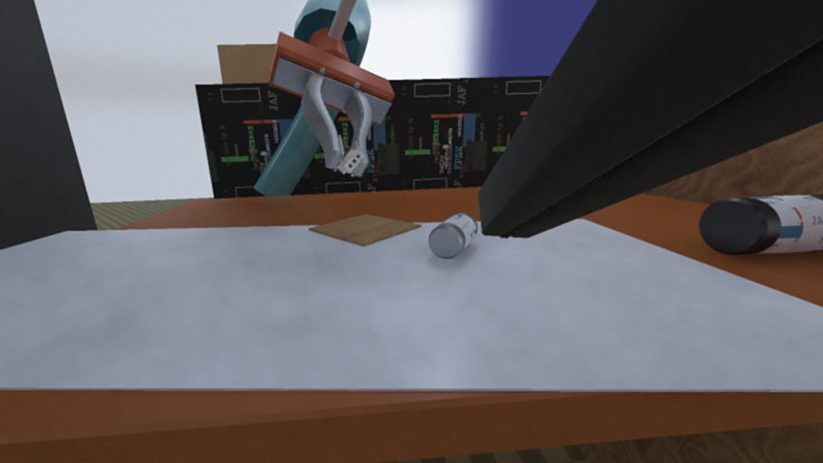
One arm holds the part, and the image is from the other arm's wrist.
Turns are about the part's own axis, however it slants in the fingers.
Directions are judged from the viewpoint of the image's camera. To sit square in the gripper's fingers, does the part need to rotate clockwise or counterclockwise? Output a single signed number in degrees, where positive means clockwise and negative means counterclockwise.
-27
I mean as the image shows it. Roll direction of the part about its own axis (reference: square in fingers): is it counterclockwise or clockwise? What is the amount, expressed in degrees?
Clockwise, 27 deg
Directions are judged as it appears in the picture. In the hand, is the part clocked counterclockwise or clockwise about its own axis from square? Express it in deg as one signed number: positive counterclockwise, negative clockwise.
-27
